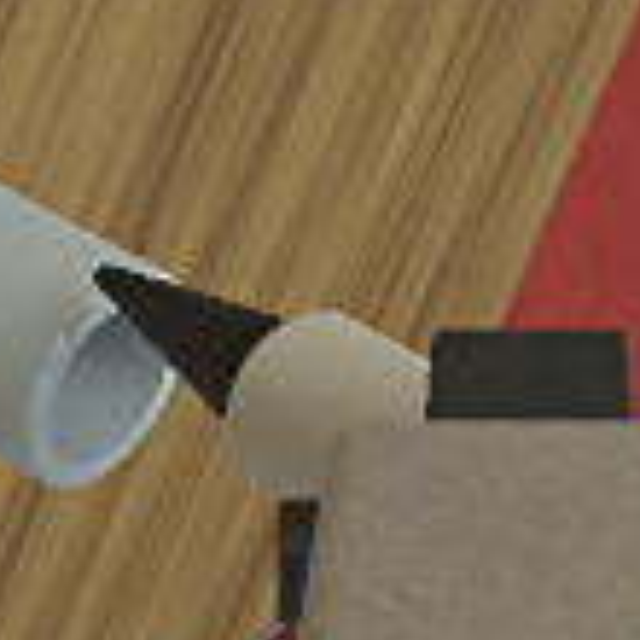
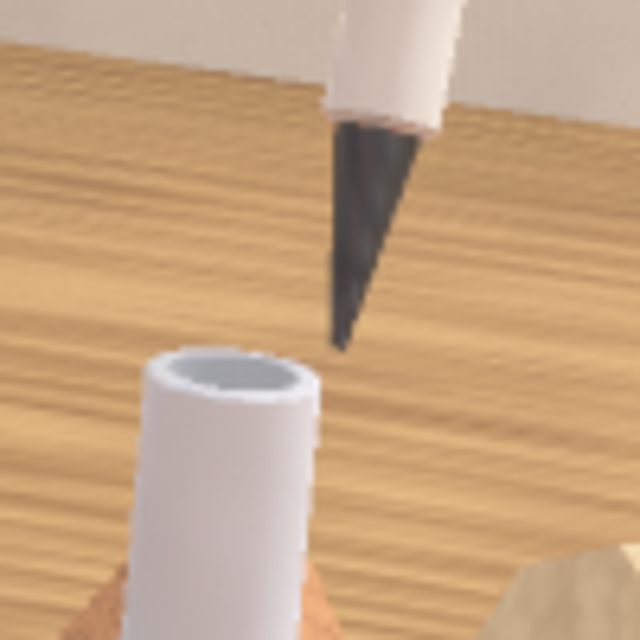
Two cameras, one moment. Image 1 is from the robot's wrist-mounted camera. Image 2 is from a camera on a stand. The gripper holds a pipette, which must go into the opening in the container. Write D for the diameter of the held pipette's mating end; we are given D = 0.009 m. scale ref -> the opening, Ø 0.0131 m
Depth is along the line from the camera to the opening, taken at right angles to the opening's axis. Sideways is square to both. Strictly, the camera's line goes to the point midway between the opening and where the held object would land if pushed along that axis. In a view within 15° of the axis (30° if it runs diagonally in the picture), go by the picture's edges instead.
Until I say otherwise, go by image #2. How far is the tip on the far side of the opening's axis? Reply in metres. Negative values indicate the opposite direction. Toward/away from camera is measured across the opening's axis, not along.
0.0071
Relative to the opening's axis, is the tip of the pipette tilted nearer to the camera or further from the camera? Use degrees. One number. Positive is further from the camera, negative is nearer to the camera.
-19
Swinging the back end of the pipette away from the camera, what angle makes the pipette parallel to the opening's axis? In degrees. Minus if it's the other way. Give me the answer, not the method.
-19
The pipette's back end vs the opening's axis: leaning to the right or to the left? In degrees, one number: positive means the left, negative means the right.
-5
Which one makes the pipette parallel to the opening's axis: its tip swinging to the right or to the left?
Right
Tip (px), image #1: (104, 275)
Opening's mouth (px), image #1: (112, 382)
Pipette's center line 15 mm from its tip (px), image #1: (227, 352)
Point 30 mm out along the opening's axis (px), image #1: (446, 569)
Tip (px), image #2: (337, 349)
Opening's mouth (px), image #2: (233, 372)
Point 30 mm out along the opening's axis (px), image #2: (260, 78)
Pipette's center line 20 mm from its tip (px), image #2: (373, 155)
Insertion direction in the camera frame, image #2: [-0.07, 0.97, 0.21]
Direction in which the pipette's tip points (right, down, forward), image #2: [-0.20, 0.97, -0.11]
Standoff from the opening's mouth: 0.0015 m
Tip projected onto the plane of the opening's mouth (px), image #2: (335, 363)
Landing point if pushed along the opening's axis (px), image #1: (88, 267)
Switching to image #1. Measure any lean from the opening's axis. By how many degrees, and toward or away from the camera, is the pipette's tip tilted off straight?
20 degrees, away from the camera.
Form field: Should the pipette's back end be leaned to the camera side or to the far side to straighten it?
The back end should be leaned 20° to the far side.
